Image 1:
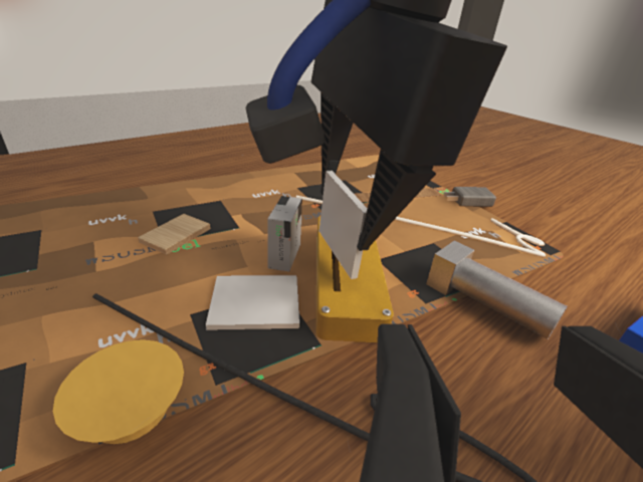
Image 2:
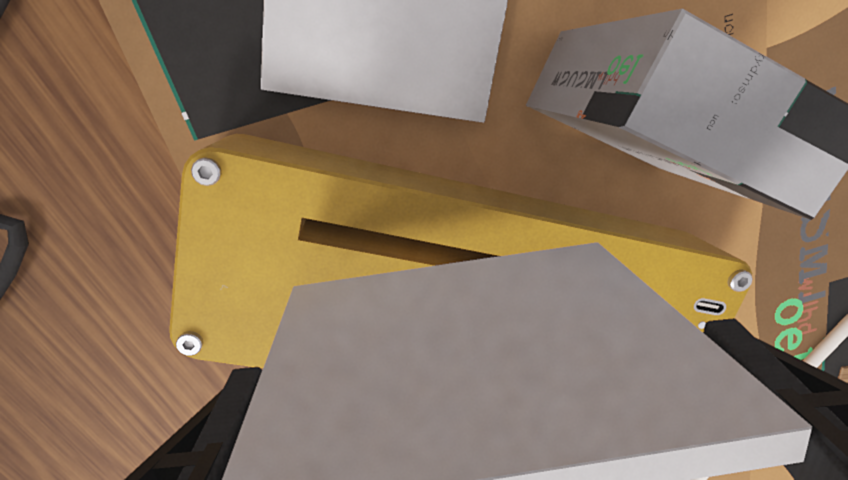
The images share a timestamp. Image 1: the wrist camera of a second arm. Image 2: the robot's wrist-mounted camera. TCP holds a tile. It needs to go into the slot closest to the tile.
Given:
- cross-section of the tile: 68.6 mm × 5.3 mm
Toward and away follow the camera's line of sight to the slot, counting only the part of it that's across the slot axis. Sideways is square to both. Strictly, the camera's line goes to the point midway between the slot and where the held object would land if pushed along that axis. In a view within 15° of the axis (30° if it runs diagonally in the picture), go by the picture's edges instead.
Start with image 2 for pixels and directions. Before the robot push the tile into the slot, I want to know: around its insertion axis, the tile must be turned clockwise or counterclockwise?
Clockwise

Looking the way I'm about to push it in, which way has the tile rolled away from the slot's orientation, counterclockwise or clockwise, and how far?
Counterclockwise, 21°.

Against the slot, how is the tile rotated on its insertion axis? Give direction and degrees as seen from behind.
Anticlockwise 21°

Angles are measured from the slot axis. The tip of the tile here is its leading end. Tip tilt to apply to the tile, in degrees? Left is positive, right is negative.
+2°
